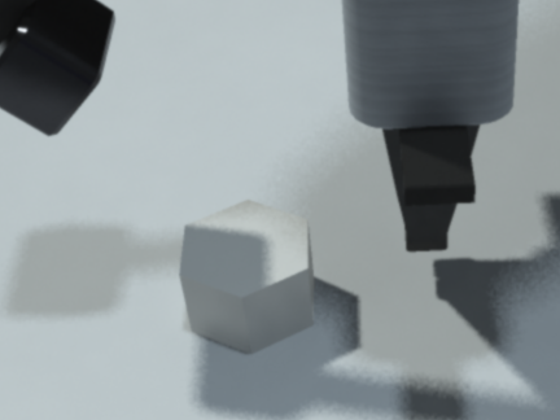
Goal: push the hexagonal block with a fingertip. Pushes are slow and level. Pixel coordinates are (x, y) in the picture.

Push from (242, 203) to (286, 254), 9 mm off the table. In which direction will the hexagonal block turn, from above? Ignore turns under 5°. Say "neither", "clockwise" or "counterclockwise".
clockwise
